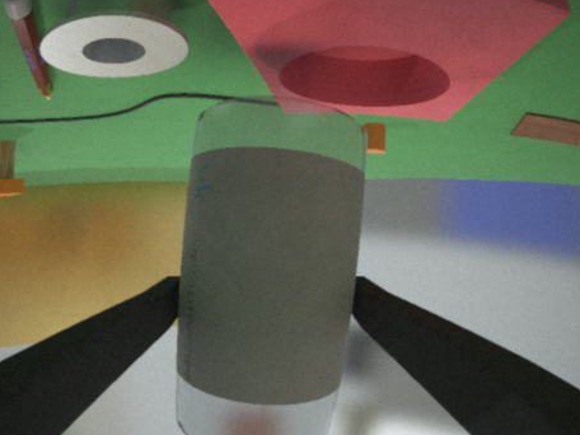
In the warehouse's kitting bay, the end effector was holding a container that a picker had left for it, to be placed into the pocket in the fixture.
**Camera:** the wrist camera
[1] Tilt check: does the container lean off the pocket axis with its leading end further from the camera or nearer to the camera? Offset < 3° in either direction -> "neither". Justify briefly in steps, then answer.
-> If it were straight, the container would be seen about 77° from end-on
It's seen about 71° from end-on
Its back end leans 77 - 71 = 6° nearer to the camera, so its leading end points further from the camera
Answer: Further
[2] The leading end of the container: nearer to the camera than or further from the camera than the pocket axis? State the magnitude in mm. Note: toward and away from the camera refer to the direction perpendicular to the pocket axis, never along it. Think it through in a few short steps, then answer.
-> Leading end at [282, 127], pocket at [364, 82]
Gap along the axis ≈ 20.3 mm
Pushed straight in, it lands at [283, 72]
Its miss has a component of 7.8 px nearer to the camera
Scale that way ≈ 1.0 px/mm
Offset = 7.8 / 1.0 = 7.8 mm
Answer: Nearer, 7.8 mm
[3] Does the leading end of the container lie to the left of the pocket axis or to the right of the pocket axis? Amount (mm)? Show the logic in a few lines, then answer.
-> Leading end at [282, 127], pocket at [364, 82]
Gap along the axis ≈ 20.3 mm
Pushed straight in, it lands at [283, 72]
Its miss has a component of 81.8 px to the left
Scale that way ≈ 2.86 px/mm
Offset = 81.8 / 2.86 = 28.6 mm
Answer: Left, 28.6 mm
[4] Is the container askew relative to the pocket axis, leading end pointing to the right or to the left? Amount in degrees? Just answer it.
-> Right, 3°
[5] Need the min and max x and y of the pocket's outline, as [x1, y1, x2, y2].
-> [278, 45, 449, 106]
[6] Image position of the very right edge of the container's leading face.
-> [361, 133]
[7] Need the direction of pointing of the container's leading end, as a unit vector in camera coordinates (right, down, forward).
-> [0.09, -0.99, -0.13]
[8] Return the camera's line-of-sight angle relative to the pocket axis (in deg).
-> 69°
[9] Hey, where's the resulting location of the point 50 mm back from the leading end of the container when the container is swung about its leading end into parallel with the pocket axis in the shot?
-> [278, 273]
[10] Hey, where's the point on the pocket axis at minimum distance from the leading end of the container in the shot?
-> [365, 135]
